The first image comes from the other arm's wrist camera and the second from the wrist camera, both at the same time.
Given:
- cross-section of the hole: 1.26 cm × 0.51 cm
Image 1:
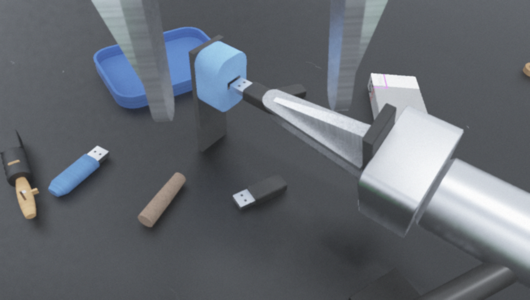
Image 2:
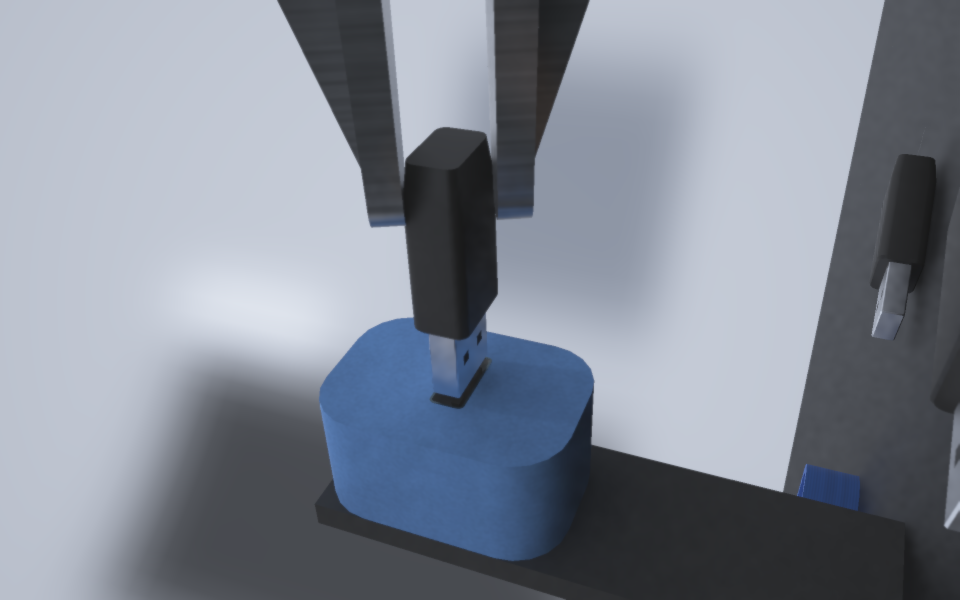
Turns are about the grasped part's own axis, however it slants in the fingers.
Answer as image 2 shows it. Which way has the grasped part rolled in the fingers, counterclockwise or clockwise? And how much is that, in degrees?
25 degrees clockwise
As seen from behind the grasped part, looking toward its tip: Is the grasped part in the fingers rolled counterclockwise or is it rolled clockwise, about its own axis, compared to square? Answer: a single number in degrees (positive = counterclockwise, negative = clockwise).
-25
